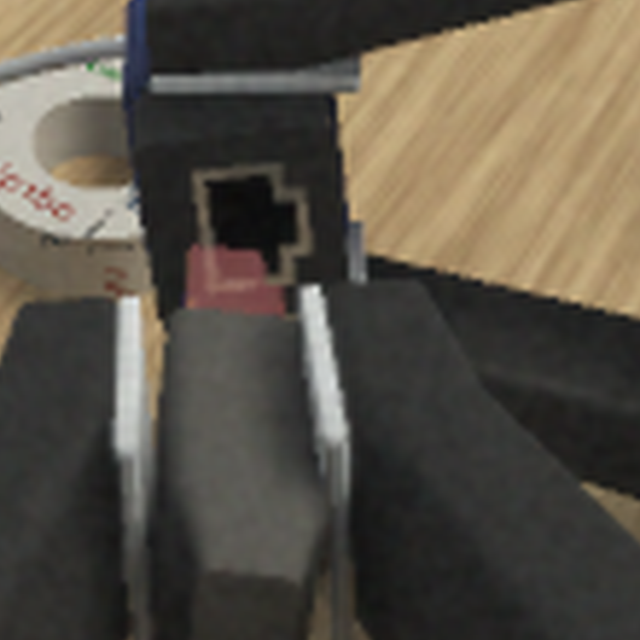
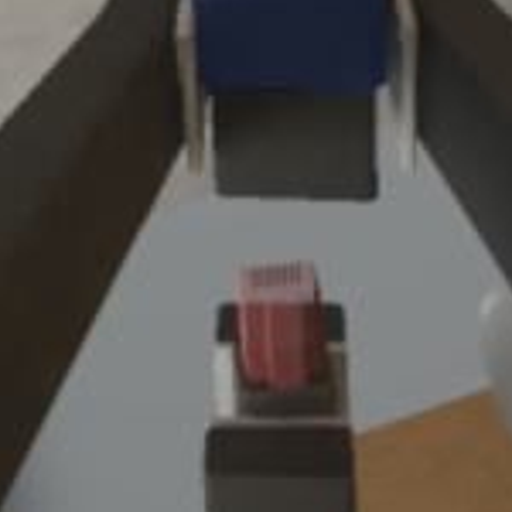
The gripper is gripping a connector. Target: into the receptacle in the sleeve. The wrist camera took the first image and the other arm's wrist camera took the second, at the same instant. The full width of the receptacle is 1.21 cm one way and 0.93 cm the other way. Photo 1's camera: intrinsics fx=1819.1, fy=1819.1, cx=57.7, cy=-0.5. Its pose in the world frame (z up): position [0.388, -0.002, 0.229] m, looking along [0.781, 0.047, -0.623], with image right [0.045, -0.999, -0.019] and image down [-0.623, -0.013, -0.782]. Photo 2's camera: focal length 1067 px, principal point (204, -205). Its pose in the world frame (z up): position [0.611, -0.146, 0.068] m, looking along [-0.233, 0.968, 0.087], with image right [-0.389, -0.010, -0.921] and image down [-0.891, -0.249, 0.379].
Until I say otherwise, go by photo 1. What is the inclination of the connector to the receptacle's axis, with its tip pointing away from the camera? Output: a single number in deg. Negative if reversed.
0
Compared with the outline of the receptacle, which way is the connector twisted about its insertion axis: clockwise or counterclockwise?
It's twisted clockwise.
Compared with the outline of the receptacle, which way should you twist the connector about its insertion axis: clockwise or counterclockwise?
Twist it counterclockwise.
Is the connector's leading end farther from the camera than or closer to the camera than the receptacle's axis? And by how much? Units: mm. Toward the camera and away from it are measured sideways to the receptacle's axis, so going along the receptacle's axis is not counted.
closer, 4 mm
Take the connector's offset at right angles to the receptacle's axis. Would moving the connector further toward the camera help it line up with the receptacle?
No
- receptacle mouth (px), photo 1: (244, 228)
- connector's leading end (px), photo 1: (219, 302)
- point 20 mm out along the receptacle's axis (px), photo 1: (254, 320)
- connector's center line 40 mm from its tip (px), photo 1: (238, 565)
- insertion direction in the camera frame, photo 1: [0.05, -0.32, 0.94]
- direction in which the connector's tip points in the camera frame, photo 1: [0.05, -0.32, 0.94]
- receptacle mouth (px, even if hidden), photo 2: (299, 153)
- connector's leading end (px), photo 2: (278, 278)
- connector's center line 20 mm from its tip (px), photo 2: (283, 388)
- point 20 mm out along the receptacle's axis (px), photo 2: (303, 274)
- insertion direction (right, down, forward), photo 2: [-0.06, -0.97, -0.25]
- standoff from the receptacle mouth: 23 mm
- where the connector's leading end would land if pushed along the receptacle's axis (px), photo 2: (272, 141)
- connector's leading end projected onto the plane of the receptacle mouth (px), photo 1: (211, 197)
